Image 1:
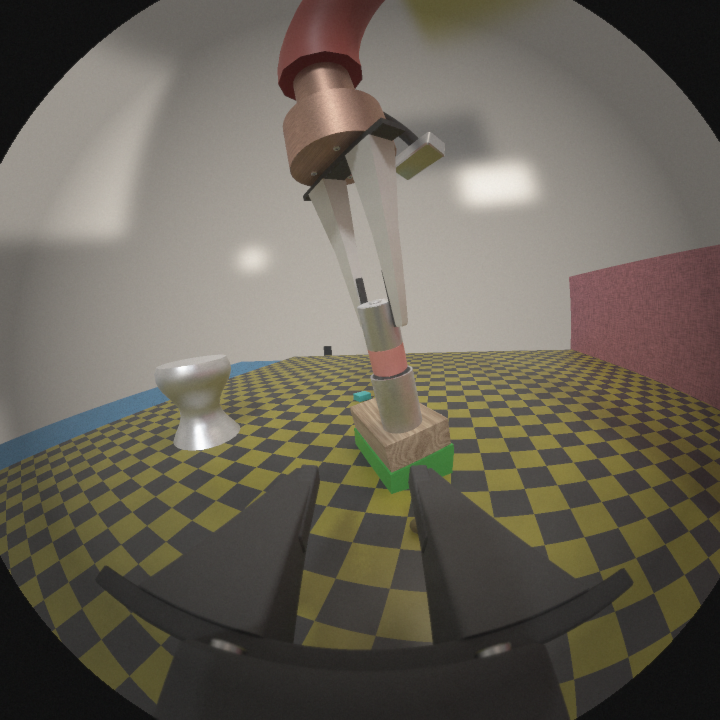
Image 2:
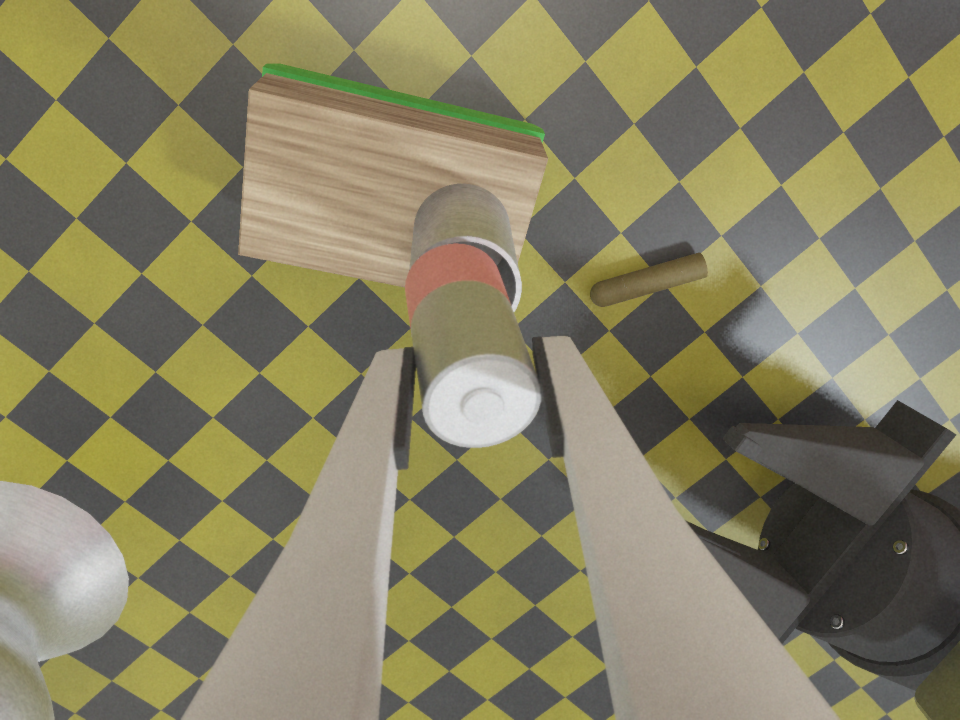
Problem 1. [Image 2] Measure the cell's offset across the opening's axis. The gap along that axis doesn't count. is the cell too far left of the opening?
yes
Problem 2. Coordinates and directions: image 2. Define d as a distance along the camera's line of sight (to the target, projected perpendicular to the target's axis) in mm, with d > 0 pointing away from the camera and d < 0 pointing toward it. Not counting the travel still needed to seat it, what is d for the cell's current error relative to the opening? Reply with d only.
-2.0
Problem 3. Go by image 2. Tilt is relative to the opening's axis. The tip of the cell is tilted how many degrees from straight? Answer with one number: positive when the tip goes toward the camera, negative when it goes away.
+4°
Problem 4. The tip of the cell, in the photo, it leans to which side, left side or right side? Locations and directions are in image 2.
left
